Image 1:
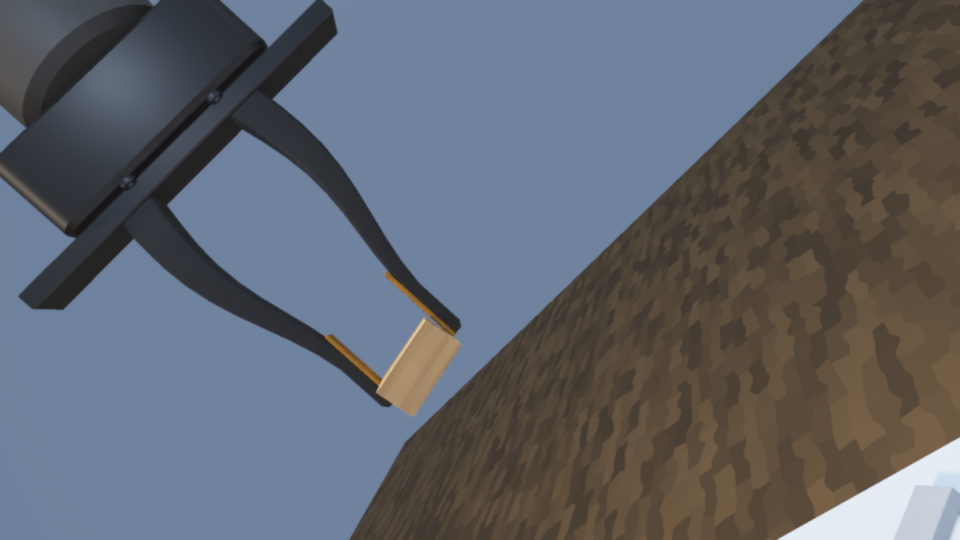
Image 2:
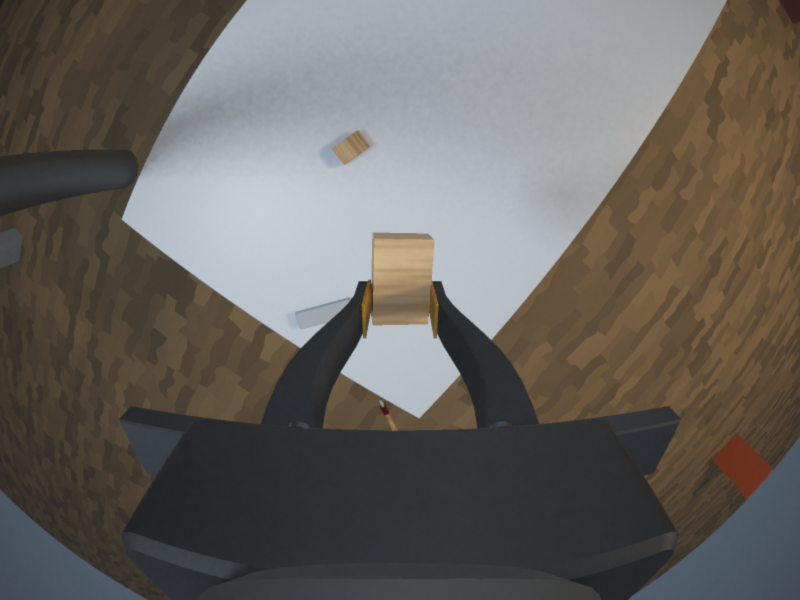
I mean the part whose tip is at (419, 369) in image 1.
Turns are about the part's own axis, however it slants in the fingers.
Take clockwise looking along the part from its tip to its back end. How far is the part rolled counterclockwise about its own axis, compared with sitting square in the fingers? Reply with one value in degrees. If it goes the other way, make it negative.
8

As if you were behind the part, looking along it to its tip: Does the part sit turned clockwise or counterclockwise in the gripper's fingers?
clockwise

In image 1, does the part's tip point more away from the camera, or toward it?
toward
